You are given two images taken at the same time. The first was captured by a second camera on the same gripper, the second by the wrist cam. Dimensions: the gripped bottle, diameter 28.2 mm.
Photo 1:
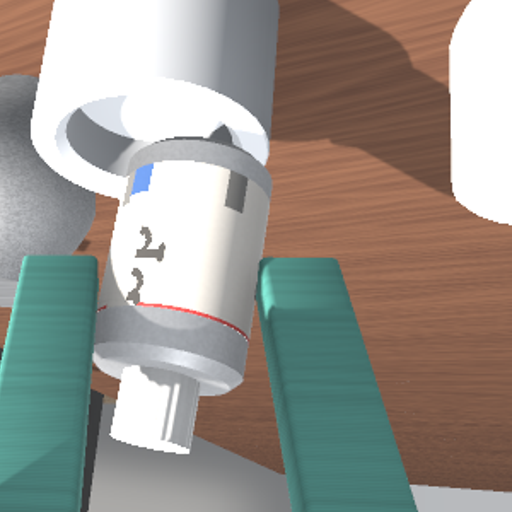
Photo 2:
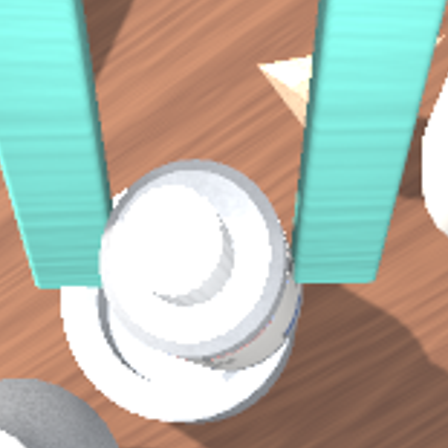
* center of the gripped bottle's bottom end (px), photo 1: [200, 169]
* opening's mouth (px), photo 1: [146, 150]
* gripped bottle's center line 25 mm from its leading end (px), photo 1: [178, 286]
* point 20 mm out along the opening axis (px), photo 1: [134, 241]
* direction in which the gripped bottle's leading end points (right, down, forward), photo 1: [0.22, -0.93, 0.29]
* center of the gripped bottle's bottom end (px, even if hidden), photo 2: [230, 298]
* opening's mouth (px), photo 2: [176, 301]
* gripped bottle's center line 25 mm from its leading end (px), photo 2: [208, 277]
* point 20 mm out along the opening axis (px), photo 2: [161, 284]
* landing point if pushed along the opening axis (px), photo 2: [231, 300]
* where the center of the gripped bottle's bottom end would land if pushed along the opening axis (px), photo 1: [201, 156]
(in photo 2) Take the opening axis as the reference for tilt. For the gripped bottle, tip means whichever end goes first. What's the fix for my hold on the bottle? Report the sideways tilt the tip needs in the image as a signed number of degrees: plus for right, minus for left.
-4.0°
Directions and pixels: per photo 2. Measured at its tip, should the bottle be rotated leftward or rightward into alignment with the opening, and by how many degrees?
Leftward, 4.0°
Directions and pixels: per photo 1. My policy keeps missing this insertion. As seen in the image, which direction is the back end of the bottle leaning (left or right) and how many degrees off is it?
Left, 4.0 degrees
